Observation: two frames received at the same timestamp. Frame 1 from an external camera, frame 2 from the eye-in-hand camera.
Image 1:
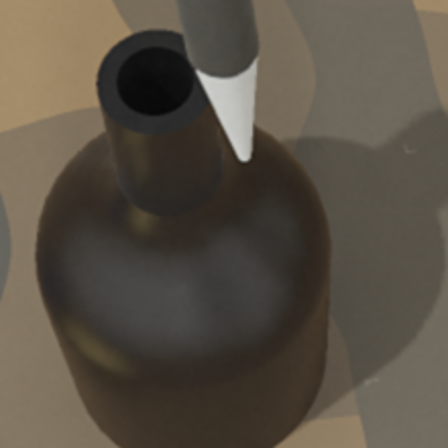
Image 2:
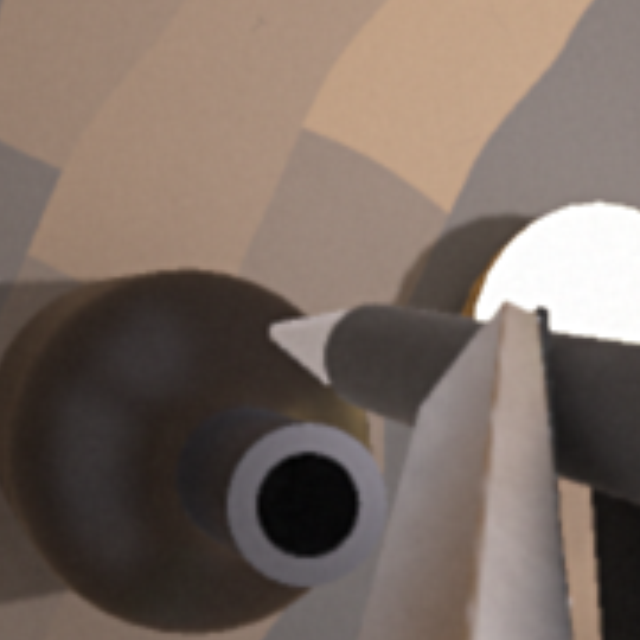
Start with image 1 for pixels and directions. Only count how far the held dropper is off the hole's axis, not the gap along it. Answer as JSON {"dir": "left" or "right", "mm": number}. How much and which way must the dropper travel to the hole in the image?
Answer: {"dir": "left", "mm": 12.6}
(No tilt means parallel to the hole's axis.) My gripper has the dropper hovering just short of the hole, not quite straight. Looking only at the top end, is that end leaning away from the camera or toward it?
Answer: Away from the camera.
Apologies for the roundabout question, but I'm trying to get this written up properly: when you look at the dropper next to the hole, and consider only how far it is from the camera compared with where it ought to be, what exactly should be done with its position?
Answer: Move it farther from the camera
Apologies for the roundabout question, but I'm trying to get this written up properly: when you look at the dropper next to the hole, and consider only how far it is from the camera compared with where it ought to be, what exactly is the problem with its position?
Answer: It's too close to the camera
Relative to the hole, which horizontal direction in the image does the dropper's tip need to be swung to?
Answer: Left
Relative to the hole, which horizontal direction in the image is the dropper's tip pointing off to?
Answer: Right
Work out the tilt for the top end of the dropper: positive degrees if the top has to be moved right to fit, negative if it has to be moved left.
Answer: +3°
